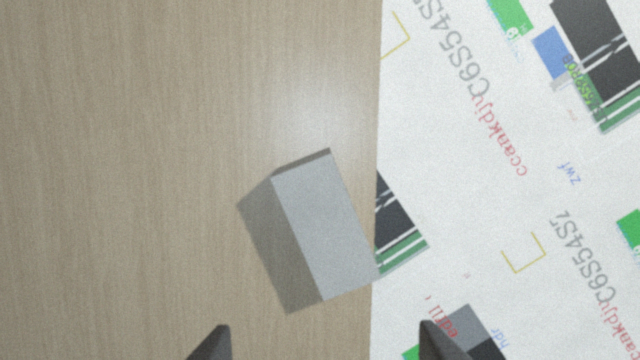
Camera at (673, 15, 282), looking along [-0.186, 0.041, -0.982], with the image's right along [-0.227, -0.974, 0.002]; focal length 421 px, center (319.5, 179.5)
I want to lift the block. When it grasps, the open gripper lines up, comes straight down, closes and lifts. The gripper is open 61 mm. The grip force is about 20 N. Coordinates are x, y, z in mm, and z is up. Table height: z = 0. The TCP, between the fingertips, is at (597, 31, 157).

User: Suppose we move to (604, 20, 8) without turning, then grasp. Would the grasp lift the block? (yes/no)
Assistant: no

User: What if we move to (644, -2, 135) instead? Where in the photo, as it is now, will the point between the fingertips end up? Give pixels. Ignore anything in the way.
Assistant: (387, 170)
